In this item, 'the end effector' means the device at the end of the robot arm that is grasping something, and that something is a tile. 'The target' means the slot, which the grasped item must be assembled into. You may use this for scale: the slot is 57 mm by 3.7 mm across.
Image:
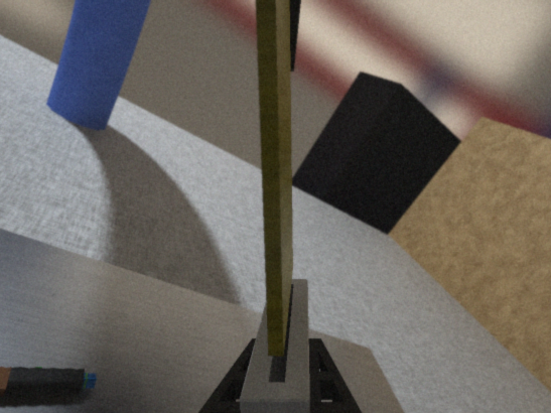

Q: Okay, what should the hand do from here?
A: It's lined up and straight, so slide it straight in.

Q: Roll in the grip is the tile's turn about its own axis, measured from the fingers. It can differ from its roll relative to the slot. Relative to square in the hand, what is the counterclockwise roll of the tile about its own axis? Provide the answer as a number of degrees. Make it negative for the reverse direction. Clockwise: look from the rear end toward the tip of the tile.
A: 0
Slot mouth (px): (284, 319)
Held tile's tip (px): (284, 300)
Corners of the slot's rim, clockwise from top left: (284, 283), (293, 283), (284, 382), (268, 382)
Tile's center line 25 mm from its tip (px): (282, 217)
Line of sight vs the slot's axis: 62 deg
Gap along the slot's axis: 6 mm
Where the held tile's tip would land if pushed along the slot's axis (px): (284, 319)
